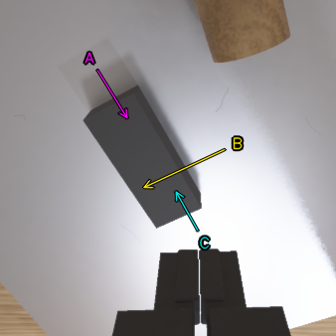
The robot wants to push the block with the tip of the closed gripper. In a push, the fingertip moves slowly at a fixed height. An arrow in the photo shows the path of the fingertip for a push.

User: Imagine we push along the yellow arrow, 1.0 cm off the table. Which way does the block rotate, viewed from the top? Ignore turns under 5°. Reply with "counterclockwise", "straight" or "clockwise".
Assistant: clockwise
